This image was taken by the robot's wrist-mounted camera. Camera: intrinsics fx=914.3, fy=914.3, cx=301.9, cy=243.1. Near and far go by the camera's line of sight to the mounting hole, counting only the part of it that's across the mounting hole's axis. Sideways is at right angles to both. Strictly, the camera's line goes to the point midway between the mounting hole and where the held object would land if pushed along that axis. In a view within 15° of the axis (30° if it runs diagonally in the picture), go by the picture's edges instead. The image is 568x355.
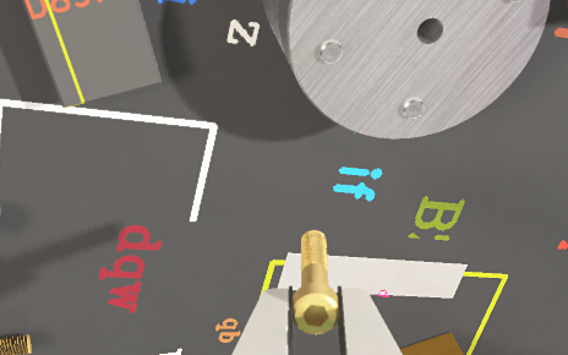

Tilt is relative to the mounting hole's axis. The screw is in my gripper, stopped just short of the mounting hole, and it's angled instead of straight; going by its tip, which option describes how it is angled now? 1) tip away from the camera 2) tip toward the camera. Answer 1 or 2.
1
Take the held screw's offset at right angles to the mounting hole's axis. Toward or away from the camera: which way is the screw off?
Away from the camera
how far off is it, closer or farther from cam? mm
farther, 16.8 mm
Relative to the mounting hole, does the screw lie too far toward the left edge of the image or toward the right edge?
It lies too far toward the left edge.
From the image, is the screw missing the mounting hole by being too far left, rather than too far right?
Yes
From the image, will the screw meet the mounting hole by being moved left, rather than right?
No
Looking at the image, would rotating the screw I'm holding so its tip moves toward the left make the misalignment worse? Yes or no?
No
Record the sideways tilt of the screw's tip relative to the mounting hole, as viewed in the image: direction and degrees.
Right, 5°
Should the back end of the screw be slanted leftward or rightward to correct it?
It should be slanted rightward.
